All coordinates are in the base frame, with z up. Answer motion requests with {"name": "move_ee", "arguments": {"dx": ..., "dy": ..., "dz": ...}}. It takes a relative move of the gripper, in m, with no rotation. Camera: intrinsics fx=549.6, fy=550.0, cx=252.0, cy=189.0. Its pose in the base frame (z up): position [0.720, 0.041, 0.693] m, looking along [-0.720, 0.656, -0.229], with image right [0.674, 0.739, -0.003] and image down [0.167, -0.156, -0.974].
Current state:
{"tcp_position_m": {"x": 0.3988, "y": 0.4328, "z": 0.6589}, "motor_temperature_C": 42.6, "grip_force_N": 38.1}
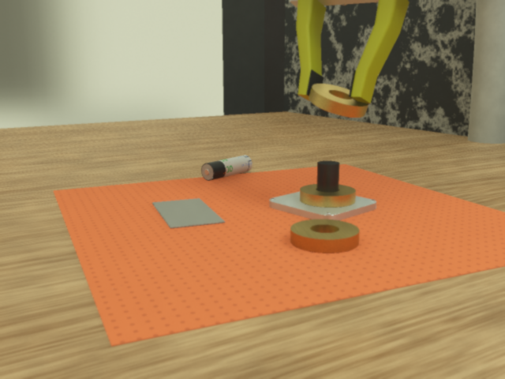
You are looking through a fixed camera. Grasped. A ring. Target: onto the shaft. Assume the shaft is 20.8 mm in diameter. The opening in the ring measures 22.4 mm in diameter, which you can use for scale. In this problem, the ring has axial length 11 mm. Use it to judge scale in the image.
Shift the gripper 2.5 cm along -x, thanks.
{"name": "move_ee", "arguments": {"dx": -0.0250, "dy": 0.0000, "dz": 0.0000}}

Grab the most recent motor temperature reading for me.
42.6 C
